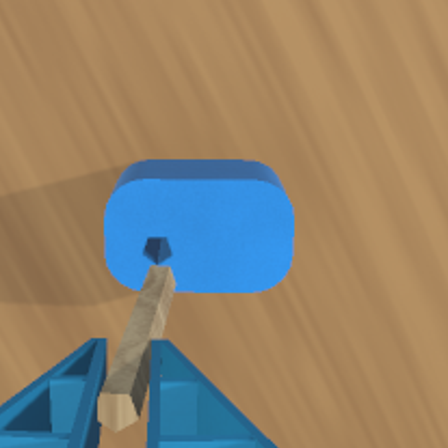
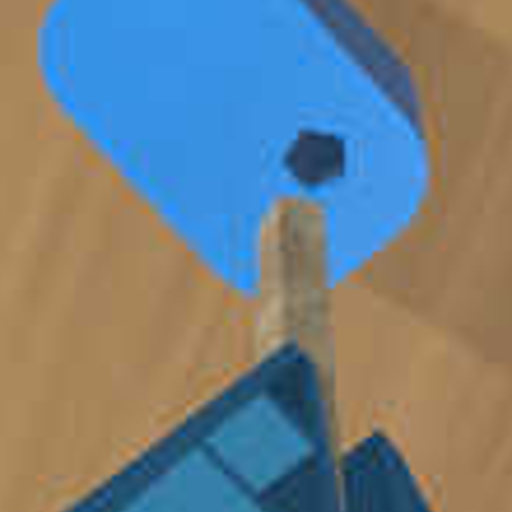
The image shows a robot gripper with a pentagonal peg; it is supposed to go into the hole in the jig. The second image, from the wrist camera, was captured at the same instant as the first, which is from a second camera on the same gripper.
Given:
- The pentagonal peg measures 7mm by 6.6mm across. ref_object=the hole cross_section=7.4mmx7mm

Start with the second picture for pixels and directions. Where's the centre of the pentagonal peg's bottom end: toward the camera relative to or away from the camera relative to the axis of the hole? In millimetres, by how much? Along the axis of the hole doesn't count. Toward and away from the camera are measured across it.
Toward, 0.6 mm

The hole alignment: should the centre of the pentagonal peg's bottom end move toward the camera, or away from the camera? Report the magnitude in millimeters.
Away, 0.6 mm

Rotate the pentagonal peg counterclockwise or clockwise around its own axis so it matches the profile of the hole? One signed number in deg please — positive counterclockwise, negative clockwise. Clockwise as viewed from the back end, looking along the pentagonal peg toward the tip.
0

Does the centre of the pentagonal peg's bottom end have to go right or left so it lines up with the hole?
Right

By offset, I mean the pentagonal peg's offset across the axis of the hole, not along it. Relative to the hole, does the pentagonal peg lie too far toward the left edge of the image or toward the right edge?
It lies too far toward the left edge.
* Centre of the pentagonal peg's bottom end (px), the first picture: [160, 278]
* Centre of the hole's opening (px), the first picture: [157, 250]
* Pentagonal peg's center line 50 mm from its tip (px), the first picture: [127, 375]
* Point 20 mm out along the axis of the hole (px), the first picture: [152, 276]
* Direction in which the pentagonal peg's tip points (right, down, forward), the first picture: [0.13, -0.11, 0.99]
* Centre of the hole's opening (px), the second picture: [317, 159]
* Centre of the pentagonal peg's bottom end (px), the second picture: [294, 225]
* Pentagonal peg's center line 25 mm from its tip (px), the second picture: [297, 334]
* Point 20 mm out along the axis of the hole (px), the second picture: [314, 218]
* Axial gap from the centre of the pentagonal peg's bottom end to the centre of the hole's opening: 24.0 mm
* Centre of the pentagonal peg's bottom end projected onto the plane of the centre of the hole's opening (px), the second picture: [300, 153]
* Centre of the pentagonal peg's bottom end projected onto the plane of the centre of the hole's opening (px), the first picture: [164, 247]
